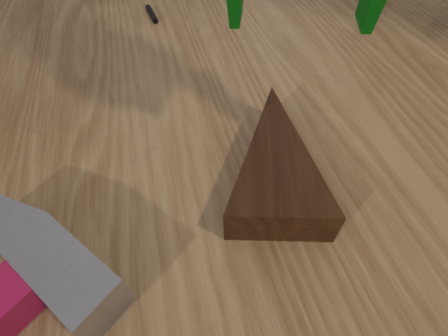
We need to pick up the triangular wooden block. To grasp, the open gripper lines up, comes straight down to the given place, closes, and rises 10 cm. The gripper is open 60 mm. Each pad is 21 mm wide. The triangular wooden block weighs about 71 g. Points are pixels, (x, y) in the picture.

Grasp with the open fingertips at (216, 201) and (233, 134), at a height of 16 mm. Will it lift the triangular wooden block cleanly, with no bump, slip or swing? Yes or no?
No
